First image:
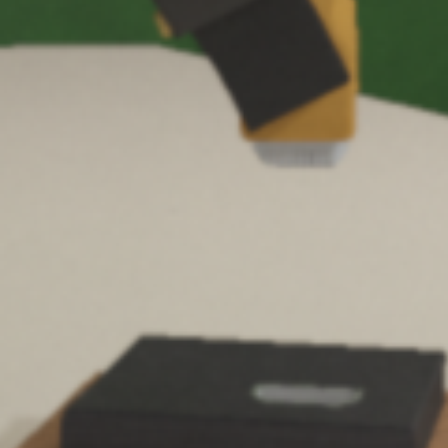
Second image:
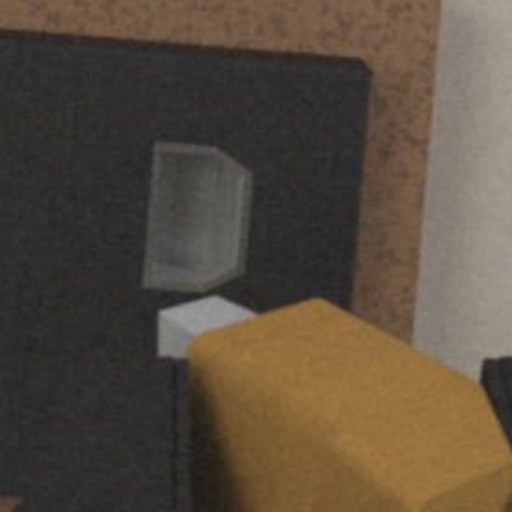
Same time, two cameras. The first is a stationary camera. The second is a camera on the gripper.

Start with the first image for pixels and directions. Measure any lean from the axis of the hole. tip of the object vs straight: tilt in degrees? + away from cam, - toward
+34°
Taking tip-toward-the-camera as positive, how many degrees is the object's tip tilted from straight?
-34 degrees
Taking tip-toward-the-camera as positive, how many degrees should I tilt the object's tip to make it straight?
34 degrees
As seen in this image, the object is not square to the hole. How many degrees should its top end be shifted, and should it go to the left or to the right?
3 degrees, to the right
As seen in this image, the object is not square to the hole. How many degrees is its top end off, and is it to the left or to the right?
3 degrees, to the left
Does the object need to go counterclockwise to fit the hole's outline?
No
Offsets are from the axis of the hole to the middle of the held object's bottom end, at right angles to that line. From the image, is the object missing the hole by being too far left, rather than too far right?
Yes
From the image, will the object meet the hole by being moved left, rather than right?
No
